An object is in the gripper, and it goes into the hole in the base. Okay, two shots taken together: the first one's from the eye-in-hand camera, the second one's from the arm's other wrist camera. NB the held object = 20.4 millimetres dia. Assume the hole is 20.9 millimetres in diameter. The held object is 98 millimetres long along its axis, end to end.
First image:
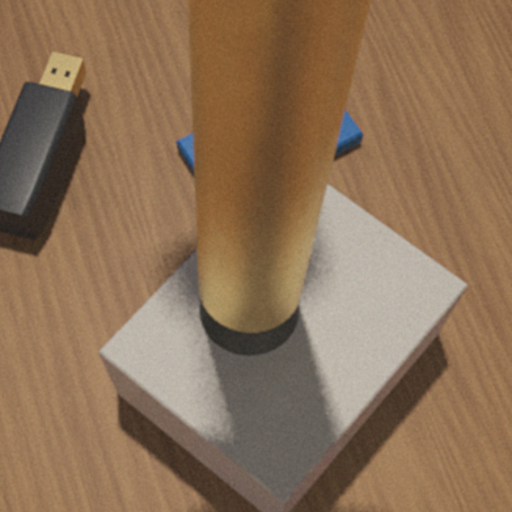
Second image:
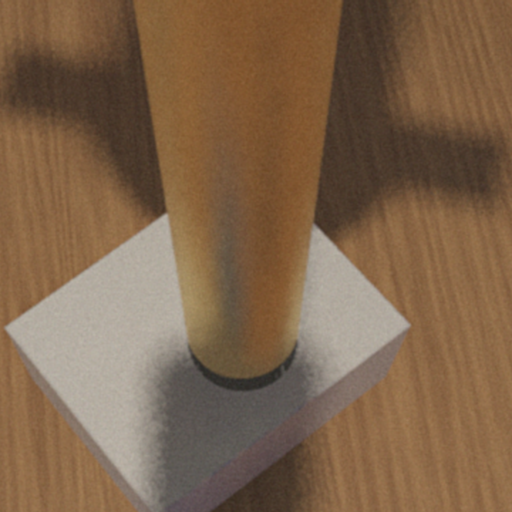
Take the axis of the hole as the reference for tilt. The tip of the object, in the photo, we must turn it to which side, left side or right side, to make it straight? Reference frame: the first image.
right
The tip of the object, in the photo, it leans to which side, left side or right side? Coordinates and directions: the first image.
left
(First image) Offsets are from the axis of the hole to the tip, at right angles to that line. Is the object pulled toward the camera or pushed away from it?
pushed
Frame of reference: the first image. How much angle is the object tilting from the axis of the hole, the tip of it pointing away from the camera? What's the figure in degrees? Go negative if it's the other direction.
-1
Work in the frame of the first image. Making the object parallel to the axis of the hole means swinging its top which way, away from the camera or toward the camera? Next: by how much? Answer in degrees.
toward, 1°
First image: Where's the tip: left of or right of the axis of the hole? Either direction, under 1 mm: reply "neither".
neither
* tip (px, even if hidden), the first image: (249, 289)
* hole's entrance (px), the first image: (249, 309)
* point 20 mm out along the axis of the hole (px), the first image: (250, 259)
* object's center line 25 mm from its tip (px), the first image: (256, 217)
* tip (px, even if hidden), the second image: (242, 331)
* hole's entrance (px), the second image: (242, 340)
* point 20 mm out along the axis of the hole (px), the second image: (246, 286)
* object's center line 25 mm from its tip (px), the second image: (241, 256)
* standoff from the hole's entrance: 6 mm
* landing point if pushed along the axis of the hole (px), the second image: (241, 346)
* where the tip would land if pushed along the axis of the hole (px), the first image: (249, 303)
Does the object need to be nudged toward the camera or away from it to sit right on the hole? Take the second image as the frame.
Away from it
